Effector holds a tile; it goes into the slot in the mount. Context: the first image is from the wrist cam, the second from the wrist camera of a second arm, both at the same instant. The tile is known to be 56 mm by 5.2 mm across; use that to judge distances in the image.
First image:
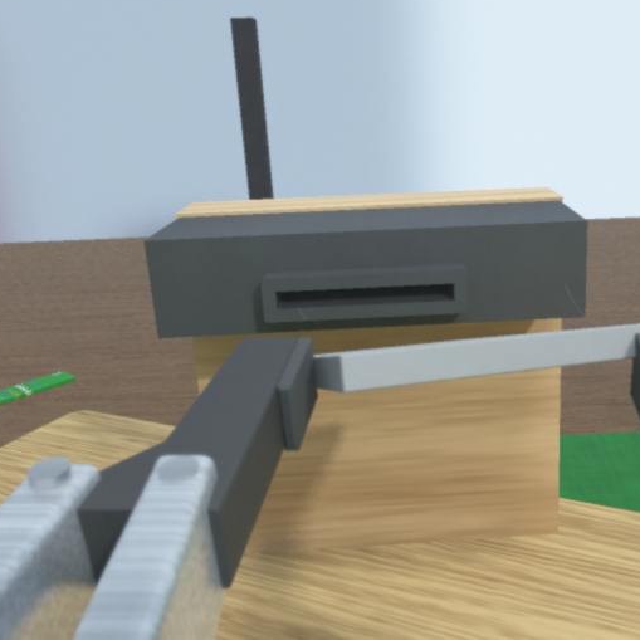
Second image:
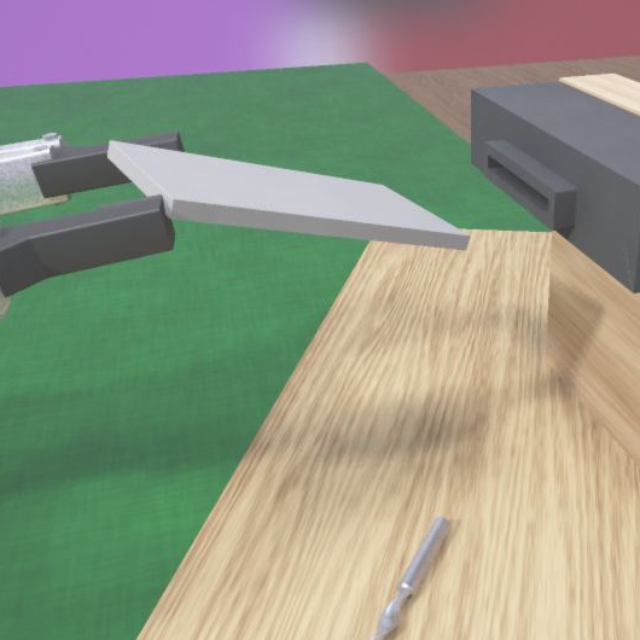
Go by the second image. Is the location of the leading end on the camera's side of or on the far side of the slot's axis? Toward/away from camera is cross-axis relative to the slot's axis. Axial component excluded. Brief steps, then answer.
The second image: leading end at (422, 215), slot at (515, 182)
The first image: leading end at (367, 359), slot at (365, 296)
Let g be the gap along the axis, d the offset away from the second image's camera, and s the offset downward in the second image
s ≈ 7.5 mm
In the second image it looks 34.2 mm out along the axis: 0.93 g + 0.38 d - 0.01 s = 34.2
In the first image it looks 2.2 mm across the axis (right is positive): -0.87 d + 0.5 s = 2.2
Solving: g = 36.1 mm, d = 1.8 mm
Final answer: far side
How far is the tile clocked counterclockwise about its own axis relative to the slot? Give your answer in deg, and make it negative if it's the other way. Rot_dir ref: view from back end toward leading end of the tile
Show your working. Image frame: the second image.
Across its leading end, its midline runs from (420, 222) to (424, 208)
Matched to the slot, that would run from (420, 222) to (424, 208)
So it's rolled about 0°
Final answer: 0
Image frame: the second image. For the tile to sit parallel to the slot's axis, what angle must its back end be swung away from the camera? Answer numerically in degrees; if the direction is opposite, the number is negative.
23
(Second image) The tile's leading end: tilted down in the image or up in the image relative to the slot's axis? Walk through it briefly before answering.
Leading end at (422, 215)
50 mm back along its center line: (297, 198)
If it were straight, that would be at (280, 234)
The difference has a component of 33.1 px up in the image
At about 3.11 px/mm, that's 33.1 / 3.11 = 10.6 mm
Its back end leans asin(10.6 / 50) = 12° that way, so its leading end points down in the image
Final answer: down
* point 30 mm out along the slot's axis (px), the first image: (362, 325)
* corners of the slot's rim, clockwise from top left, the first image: (275, 292), (454, 283), (454, 300), (277, 309)
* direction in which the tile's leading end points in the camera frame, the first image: [-0.32, 0.07, 0.95]
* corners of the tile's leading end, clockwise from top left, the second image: (383, 185), (471, 235), (466, 250), (379, 198)
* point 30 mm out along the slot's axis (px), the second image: (437, 192)
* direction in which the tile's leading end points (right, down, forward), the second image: [0.76, 0.02, 0.65]
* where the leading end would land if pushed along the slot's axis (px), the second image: (516, 203)
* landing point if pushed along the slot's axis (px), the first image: (370, 319)
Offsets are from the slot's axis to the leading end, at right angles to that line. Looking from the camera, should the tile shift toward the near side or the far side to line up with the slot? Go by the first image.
Near side
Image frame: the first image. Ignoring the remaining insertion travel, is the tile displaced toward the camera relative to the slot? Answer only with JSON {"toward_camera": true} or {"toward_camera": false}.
{"toward_camera": false}
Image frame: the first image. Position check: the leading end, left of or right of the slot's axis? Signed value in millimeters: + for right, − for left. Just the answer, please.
2.1
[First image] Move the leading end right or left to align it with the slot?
left
